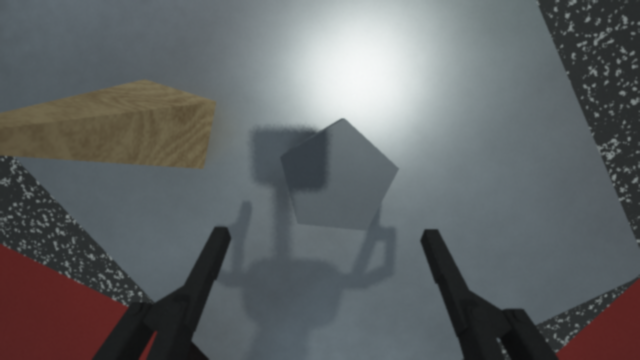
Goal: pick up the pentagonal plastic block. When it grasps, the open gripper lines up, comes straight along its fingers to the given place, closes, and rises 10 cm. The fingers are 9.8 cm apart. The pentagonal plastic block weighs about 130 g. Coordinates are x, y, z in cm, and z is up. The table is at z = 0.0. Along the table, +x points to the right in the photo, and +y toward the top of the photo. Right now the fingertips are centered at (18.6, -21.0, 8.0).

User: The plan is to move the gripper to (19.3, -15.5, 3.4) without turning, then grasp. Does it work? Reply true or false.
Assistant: false

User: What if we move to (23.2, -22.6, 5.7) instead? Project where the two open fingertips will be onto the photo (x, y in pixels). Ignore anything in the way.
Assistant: (319, 240) and (481, 242)

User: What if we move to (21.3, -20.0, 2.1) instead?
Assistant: (295, 184) and (430, 185)

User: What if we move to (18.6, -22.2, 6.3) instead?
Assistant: (242, 238) and (408, 240)

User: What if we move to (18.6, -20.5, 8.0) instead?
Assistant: (228, 223) and (423, 225)

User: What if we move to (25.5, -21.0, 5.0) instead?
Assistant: (357, 212) and (517, 213)

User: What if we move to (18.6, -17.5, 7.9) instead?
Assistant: (224, 165) and (428, 166)

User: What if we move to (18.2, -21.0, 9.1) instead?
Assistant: (214, 242) and (422, 244)

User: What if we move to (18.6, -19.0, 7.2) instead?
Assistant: (231, 190) and (420, 191)
